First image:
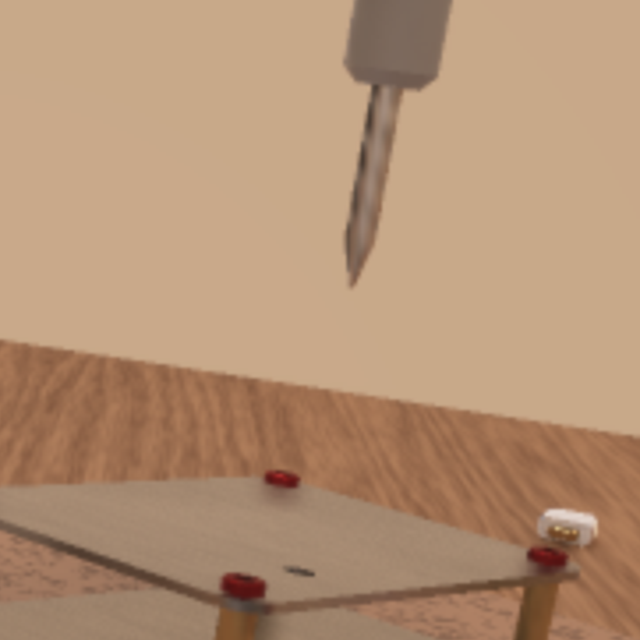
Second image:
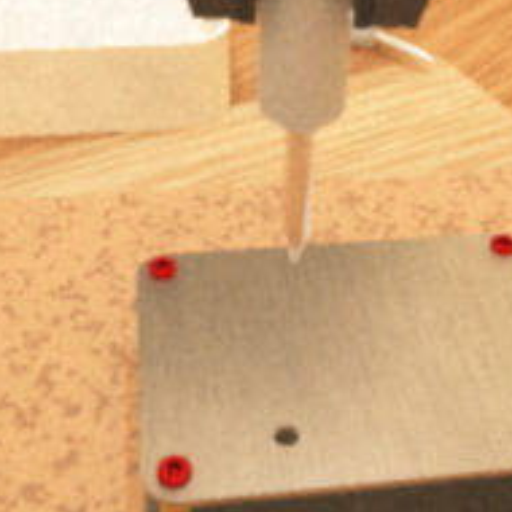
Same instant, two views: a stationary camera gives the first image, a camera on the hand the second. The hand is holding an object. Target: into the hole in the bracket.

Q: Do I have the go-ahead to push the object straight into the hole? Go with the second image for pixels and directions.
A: Yes. It's lined up and straight, so push it straight in.
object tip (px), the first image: (351, 287)
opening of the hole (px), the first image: (299, 571)
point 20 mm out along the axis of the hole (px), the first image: (325, 428)
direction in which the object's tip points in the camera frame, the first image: [-0.14, 0.96, 0.23]
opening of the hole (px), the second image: (286, 436)
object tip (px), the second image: (294, 261)
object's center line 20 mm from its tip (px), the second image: (299, 153)
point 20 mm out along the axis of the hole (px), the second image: (290, 352)
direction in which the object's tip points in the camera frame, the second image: [-0.04, 0.85, 0.53]
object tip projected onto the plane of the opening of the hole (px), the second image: (286, 436)
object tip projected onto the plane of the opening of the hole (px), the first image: (299, 571)
